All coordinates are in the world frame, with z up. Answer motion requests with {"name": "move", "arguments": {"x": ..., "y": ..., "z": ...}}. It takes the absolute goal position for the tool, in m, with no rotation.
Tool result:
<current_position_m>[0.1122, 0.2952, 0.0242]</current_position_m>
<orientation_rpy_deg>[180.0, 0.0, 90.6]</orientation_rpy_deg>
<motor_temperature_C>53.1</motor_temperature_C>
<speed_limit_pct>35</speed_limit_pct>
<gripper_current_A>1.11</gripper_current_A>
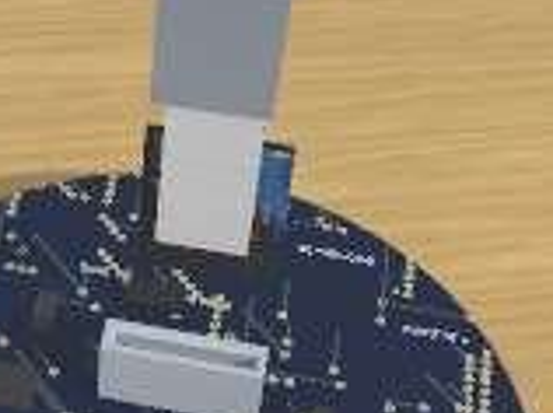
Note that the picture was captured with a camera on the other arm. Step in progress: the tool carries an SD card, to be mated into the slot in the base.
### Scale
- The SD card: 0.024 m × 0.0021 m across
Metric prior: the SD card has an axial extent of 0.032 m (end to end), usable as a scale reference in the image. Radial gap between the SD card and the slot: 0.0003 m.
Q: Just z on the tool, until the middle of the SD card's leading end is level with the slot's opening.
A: {"name": "move", "arguments": {"x": 0.1122, "y": 0.2952, "z": 0.0088}}
